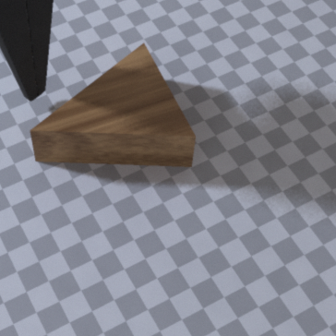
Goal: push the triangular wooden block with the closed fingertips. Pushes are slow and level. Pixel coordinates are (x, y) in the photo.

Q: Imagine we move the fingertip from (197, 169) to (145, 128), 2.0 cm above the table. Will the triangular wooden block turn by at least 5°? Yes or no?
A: Yes
